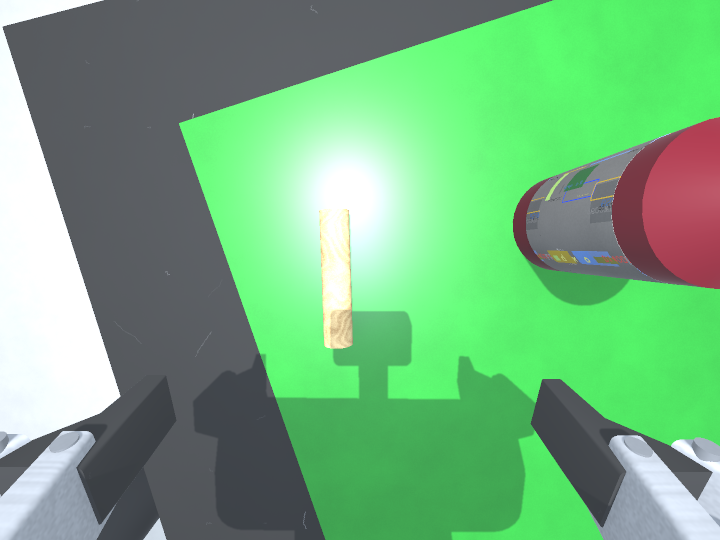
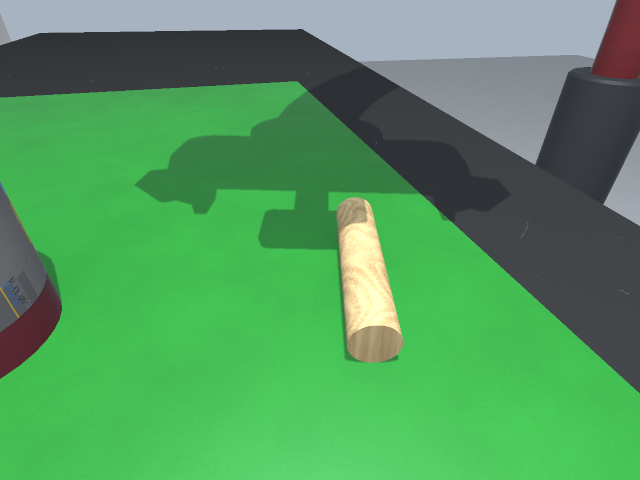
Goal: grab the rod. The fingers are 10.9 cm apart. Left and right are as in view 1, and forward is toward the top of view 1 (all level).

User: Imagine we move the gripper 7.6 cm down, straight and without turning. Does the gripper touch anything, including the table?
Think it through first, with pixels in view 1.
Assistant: Path of the gripper's tip: [354, 400] to [355, 331]
Height above the table: 10.4 cm to 2.9 cm
Nothing is in the way.
Answer: No.

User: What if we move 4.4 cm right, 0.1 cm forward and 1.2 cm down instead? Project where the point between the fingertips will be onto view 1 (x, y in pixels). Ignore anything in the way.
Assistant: [486, 378]

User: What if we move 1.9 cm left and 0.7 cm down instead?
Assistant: [296, 390]

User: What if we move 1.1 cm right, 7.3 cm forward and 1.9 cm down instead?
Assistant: [386, 169]

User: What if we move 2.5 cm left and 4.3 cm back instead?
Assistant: [274, 534]

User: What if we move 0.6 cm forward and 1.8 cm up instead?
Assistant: [354, 413]

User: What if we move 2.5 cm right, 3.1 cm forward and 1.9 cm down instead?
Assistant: [426, 289]
